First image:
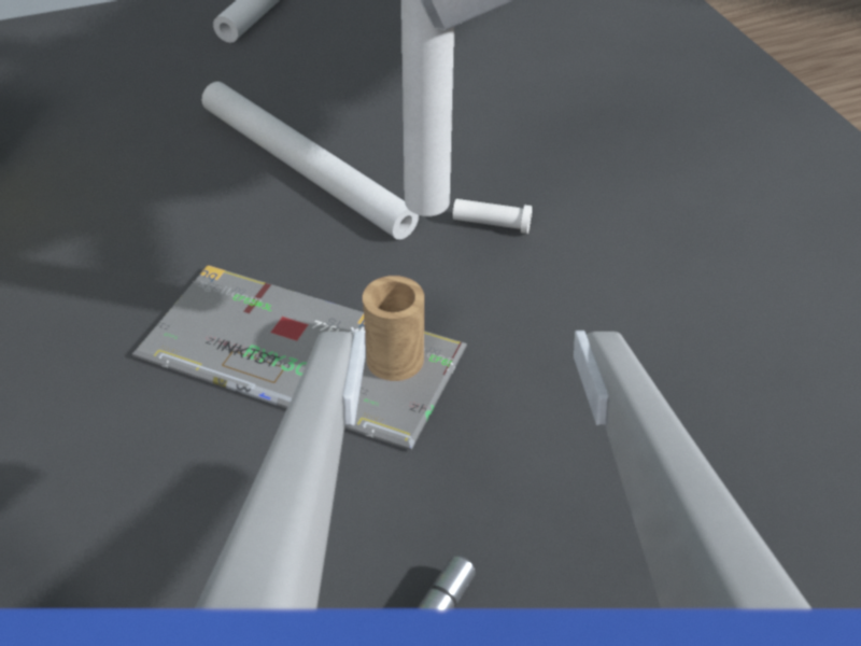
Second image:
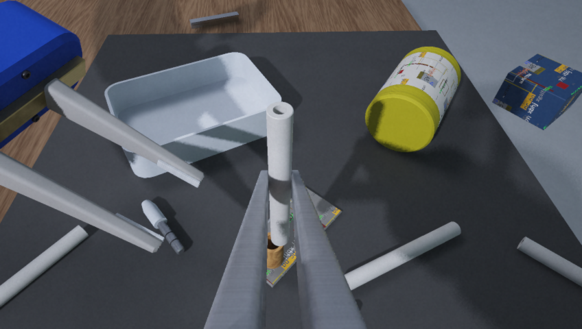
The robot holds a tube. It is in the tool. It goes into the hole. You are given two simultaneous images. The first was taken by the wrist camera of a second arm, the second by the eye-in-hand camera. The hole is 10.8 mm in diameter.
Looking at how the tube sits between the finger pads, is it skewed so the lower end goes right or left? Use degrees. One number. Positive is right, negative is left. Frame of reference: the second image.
0
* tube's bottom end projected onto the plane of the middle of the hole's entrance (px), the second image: (280, 256)
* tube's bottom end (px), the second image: (280, 237)
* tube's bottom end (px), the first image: (426, 201)
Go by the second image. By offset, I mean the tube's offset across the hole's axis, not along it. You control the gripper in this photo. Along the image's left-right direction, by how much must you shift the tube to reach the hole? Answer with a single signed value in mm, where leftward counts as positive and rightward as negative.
+4.8 mm
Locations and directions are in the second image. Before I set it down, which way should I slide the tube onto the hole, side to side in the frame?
Left
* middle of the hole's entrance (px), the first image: (393, 296)
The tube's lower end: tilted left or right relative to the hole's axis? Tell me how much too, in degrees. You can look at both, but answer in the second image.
0 degrees
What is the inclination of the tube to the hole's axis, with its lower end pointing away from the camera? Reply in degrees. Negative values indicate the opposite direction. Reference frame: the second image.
0
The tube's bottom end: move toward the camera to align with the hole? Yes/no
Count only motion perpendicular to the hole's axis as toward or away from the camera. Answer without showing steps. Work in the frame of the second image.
no
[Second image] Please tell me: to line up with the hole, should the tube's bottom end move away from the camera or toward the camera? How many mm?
away, 10.4 mm
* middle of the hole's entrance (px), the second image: (272, 242)
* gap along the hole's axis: 23.0 mm
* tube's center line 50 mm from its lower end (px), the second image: (279, 183)
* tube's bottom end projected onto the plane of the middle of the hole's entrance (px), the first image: (426, 274)
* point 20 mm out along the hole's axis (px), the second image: (271, 225)
